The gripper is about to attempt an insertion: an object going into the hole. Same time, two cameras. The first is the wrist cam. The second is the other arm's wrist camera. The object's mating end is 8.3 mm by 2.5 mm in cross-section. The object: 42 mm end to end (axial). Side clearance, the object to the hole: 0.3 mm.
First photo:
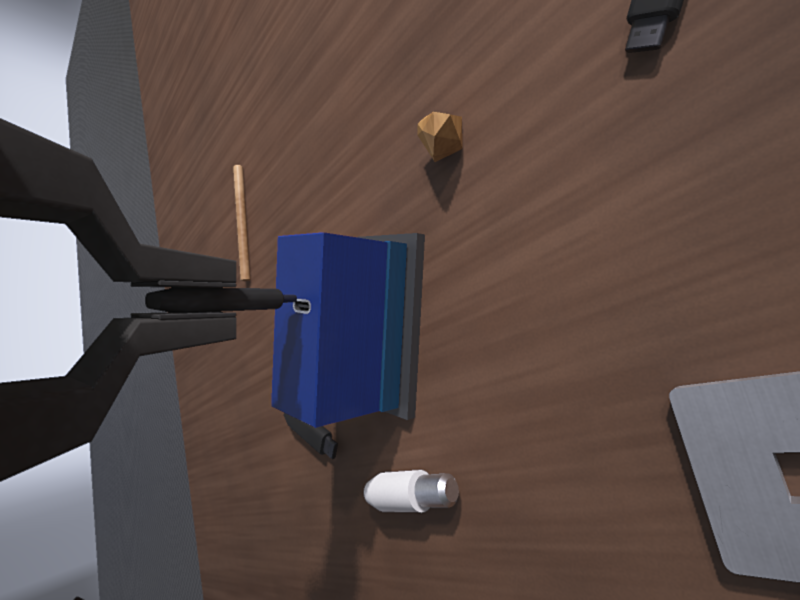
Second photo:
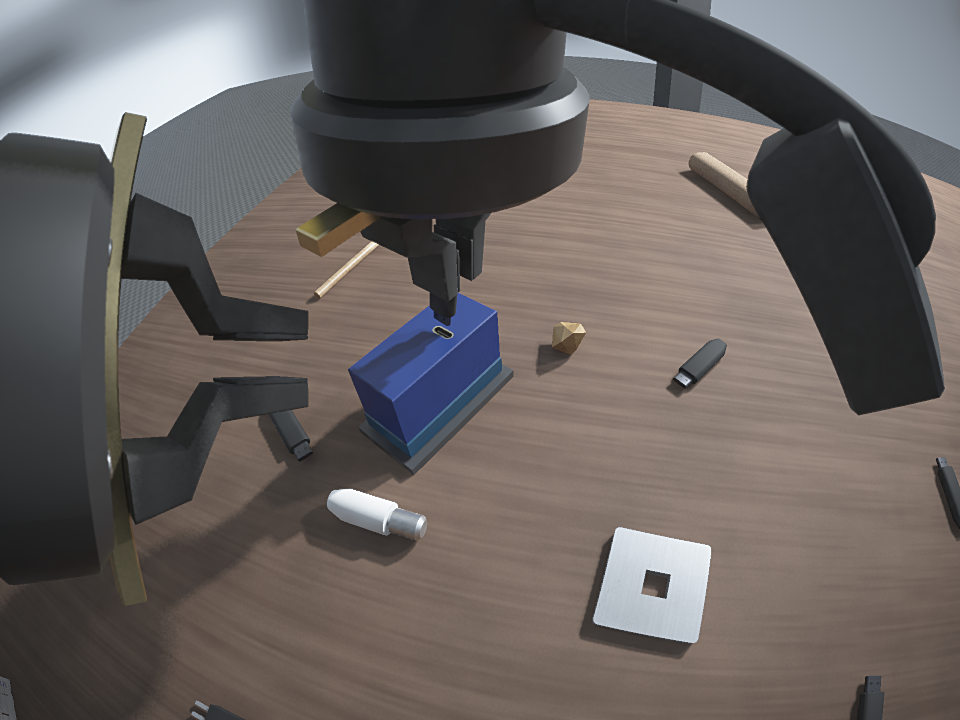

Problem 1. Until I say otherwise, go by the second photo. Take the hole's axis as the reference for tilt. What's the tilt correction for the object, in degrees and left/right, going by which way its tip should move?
8° right
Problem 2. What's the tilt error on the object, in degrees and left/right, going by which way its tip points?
8° left
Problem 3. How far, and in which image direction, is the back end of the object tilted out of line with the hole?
8° to the right
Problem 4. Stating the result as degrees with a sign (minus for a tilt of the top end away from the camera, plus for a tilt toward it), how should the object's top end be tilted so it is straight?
-10°
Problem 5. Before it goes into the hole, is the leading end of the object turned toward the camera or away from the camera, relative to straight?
away
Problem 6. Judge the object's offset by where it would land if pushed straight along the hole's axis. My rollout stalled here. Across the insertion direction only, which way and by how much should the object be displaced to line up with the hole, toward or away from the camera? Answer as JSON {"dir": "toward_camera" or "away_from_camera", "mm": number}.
{"dir": "toward_camera", "mm": 3.0}
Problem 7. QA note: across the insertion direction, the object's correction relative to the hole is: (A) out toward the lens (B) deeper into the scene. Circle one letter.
A
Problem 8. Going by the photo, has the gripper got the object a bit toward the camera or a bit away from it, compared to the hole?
A bit away from the camera, 3.0 mm.
